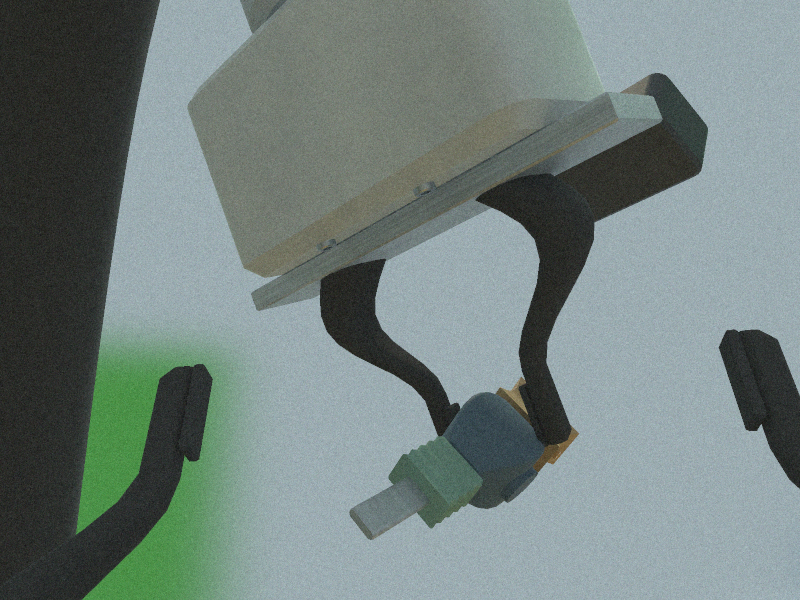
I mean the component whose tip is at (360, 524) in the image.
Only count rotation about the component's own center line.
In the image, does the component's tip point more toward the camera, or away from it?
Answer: Toward

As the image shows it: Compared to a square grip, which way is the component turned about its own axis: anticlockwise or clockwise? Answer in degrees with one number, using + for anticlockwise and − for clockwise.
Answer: 30
